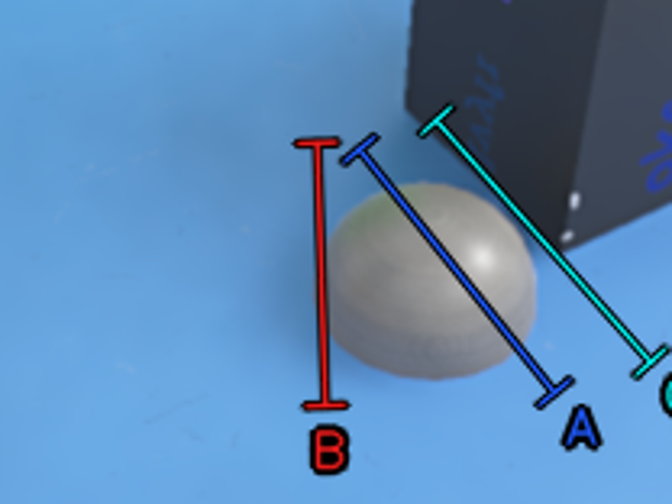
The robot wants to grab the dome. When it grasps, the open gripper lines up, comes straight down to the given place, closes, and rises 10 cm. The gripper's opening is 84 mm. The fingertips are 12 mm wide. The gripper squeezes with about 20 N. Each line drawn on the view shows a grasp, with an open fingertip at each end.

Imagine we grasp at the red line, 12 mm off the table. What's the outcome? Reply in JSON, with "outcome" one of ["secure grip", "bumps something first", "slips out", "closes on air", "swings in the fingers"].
{"outcome": "slips out"}
